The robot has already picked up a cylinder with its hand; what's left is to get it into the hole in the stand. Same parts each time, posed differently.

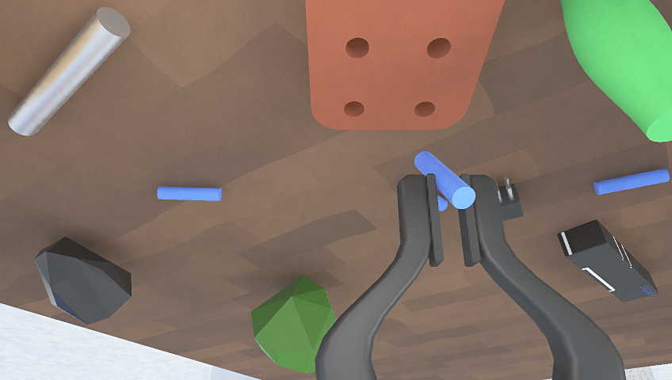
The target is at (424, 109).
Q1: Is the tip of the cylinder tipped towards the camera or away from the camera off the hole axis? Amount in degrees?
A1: away, 27°
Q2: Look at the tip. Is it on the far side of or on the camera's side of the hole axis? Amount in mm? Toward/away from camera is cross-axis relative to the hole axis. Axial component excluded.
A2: camera's side, 1.8 mm
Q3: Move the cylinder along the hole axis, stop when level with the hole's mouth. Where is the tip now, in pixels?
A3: (414, 107)
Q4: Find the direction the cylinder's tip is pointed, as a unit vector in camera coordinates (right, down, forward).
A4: [-0.16, -0.39, 0.91]

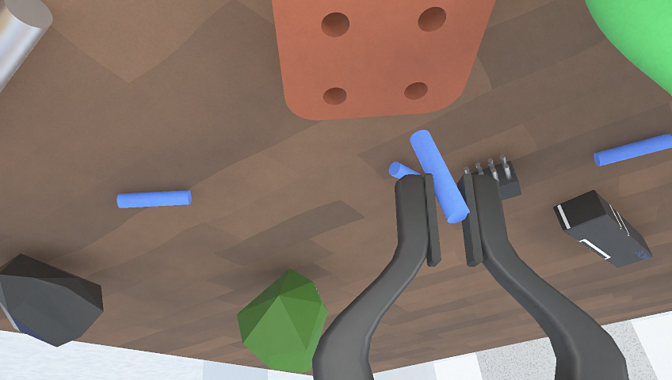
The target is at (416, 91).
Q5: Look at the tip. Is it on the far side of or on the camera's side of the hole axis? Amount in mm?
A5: far side, 6.2 mm
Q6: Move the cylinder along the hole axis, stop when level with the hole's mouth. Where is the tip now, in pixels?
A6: (411, 107)
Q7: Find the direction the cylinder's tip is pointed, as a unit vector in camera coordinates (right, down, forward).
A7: [-0.25, -0.79, 0.56]

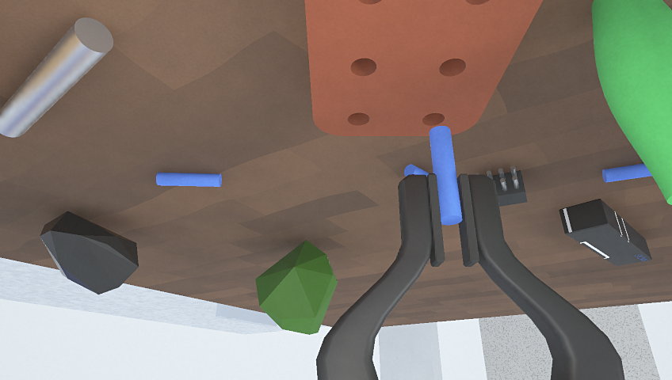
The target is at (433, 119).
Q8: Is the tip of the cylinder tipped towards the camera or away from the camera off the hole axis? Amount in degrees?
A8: away, 3°
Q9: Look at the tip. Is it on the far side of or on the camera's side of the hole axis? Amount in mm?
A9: camera's side, 9.2 mm
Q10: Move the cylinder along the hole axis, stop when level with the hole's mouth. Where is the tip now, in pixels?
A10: (435, 101)
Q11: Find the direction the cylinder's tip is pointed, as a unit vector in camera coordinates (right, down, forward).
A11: [0.02, -0.88, 0.48]

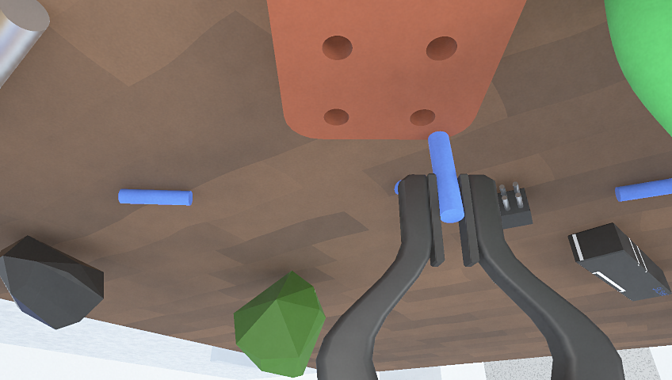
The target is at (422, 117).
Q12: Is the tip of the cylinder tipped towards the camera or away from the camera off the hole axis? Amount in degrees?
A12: away, 8°
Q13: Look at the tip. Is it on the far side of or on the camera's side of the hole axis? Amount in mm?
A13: far side, 10.0 mm
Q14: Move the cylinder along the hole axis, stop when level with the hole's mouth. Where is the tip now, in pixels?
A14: (438, 137)
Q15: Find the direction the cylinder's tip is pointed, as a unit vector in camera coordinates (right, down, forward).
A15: [0.03, -0.78, 0.63]

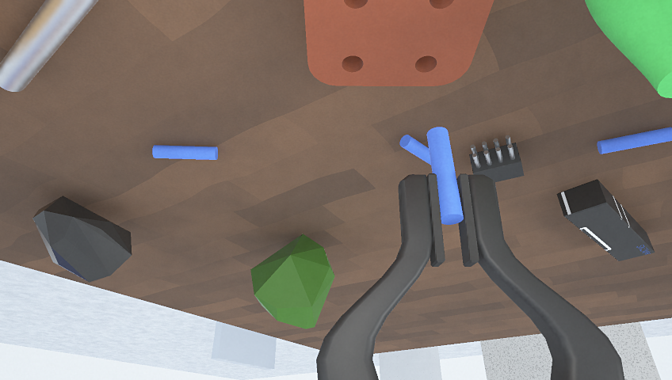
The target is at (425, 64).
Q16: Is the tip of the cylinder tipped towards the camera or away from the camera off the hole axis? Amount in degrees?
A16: 0°
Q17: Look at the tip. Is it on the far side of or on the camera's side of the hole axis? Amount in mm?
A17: 0.0 mm
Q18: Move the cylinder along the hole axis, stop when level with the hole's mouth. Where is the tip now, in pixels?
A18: (425, 64)
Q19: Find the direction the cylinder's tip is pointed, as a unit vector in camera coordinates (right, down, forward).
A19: [0.00, -0.86, 0.52]

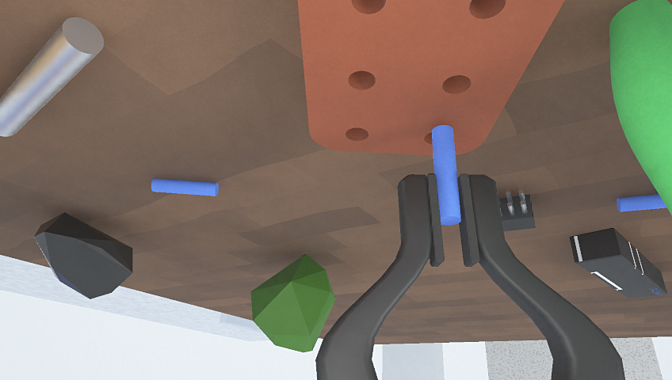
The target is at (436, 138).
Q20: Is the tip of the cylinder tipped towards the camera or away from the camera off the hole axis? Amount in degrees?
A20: 0°
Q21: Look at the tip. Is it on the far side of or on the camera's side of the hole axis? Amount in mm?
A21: camera's side, 5.7 mm
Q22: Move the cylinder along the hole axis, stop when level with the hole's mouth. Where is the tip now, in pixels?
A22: (442, 126)
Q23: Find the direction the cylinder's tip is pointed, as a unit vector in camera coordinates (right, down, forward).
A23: [0.05, -0.89, 0.45]

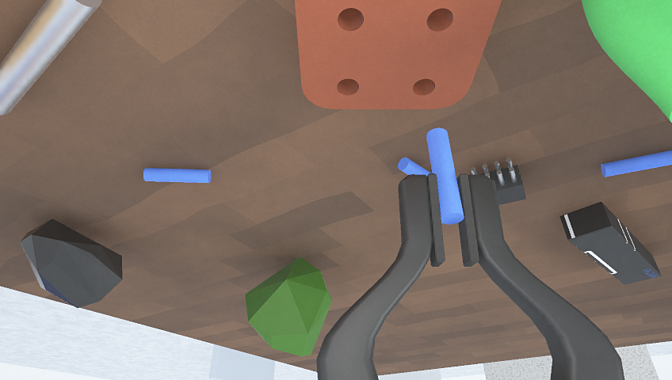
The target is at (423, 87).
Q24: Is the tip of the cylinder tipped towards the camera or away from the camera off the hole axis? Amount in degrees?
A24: 0°
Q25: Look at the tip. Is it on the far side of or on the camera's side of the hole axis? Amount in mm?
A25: far side, 1.2 mm
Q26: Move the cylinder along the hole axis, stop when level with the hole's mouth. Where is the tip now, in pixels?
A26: (428, 89)
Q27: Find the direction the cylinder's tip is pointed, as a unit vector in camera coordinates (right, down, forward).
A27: [-0.01, -0.84, 0.55]

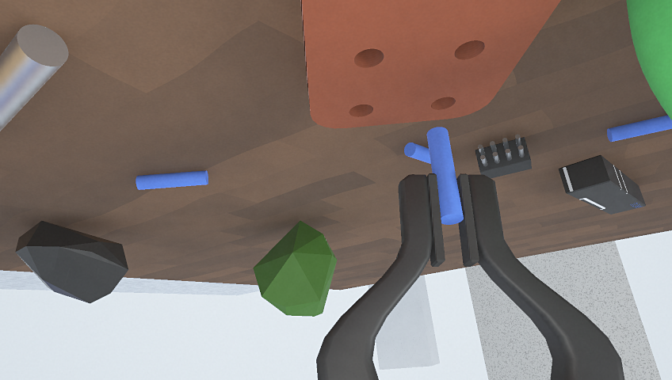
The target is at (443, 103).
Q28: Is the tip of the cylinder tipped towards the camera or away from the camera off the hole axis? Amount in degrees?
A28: away, 13°
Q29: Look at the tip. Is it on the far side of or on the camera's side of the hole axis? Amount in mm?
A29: far side, 2.6 mm
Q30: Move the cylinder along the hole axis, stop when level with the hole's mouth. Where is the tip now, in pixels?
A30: (432, 110)
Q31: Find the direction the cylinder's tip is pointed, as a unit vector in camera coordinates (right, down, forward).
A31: [0.00, -0.86, 0.52]
